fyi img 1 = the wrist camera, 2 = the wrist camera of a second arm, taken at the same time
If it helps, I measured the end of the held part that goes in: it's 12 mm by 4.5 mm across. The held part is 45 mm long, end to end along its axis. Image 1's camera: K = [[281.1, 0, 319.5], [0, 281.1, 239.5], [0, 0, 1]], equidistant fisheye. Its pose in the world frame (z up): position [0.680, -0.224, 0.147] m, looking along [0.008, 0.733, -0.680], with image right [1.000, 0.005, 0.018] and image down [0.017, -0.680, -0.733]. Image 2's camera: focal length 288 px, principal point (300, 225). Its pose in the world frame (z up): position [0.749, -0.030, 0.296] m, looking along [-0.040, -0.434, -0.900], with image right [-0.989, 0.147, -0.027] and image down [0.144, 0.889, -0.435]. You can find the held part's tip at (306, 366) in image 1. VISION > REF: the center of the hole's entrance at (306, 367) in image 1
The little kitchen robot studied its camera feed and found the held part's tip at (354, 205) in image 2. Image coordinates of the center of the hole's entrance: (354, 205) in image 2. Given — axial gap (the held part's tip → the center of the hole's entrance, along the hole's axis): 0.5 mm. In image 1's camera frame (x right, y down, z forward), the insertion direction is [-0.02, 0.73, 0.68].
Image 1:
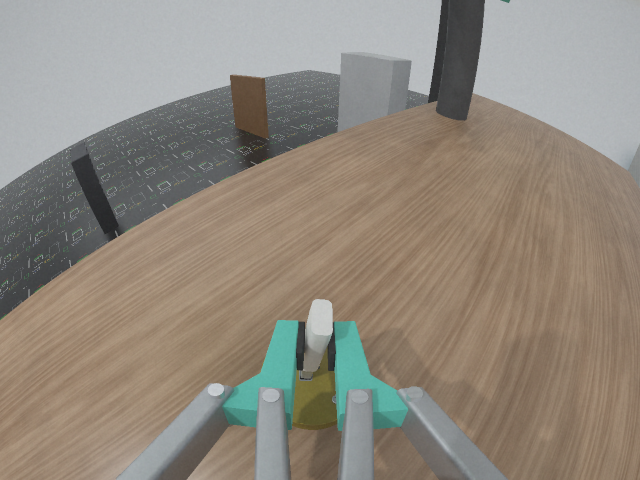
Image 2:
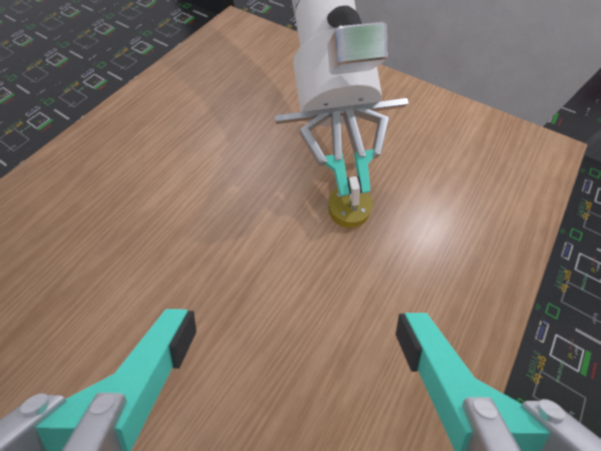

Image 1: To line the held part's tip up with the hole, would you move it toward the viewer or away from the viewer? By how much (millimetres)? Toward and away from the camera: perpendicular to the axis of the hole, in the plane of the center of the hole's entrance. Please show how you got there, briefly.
Image 1: tip at (306, 366), hole at (306, 367)
Image 2: tip at (354, 205), hole at (354, 205)
Let g be the gap along the axis, d the offset away from image 1's camera, and s the offset to the right in image 1
s ≈ 0.0 mm
In image 1 it looks 0.4 mm out along the axis: 0.36 g + 0.93 d = 0.4
In image 2 it looks 0.1 mm out along the axis: 0.51 g - 0.73 d - 0.45 s = 0.1
Solving: g = 0.5 mm, d = 0.2 mm
So: 0.2 mm toward
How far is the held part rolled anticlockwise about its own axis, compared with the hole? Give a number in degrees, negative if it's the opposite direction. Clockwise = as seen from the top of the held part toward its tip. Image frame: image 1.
0
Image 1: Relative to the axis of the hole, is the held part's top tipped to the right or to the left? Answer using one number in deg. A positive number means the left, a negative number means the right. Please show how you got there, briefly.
Tip at (306, 366)
30 mm back along its center line: (315, 336)
If it were straight, that would be at (304, 337)
The difference has a component of 11.5 px to the right
At about 2.74 px/mm, that's 11.5 / 2.74 = 4.2 mm
Its top leans asin(4.2 / 30) = 8° that way, so its tip points to the left
So: -8
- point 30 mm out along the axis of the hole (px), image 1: (304, 338)
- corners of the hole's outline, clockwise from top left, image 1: (301, 355), (311, 355), (311, 379), (300, 379)
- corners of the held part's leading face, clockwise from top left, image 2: (351, 200), (355, 199), (357, 209), (353, 210)
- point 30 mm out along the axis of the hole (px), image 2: (358, 189)
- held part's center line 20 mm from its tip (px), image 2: (354, 195)
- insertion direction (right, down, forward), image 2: [0.03, 0.44, 0.90]
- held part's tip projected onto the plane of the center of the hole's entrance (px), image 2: (354, 205)
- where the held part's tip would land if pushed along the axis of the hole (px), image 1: (306, 366)
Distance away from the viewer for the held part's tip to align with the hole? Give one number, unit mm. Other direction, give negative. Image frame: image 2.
0.2
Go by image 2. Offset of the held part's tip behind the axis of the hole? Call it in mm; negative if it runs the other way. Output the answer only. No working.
-0.2
